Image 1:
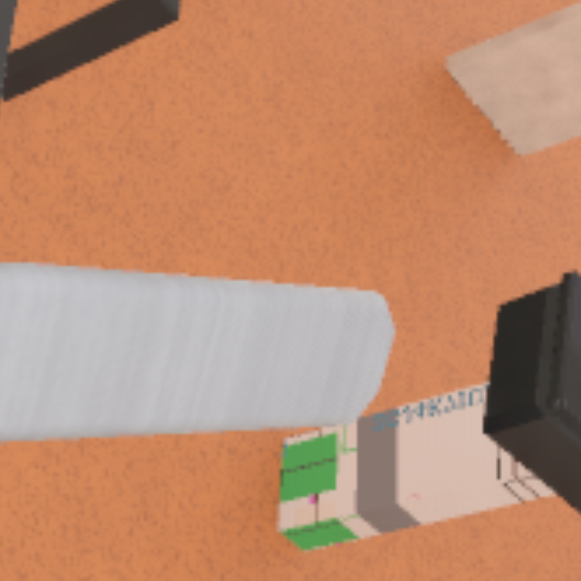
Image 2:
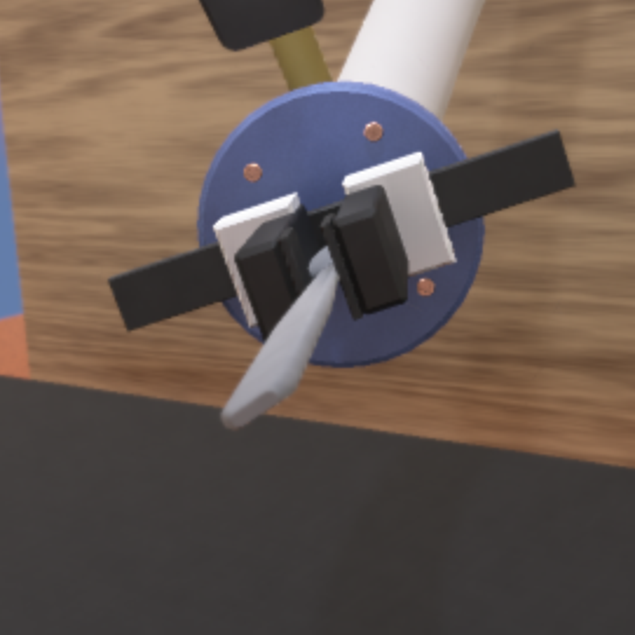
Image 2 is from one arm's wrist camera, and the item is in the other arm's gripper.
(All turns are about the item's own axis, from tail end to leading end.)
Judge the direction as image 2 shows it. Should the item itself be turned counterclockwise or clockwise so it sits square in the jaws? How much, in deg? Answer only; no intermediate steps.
clockwise, 16°
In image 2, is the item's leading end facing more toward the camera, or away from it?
toward
